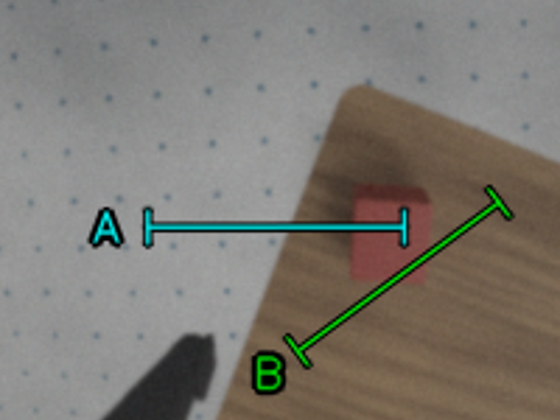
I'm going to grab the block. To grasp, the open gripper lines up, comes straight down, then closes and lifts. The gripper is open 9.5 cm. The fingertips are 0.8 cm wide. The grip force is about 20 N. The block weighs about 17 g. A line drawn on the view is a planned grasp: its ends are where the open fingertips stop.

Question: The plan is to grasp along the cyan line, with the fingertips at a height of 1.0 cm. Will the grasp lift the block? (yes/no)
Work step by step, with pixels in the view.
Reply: Open fingertips: (147, 227) and (404, 227)
Way in: a finger hits the block at (409, 229).
Answer: no
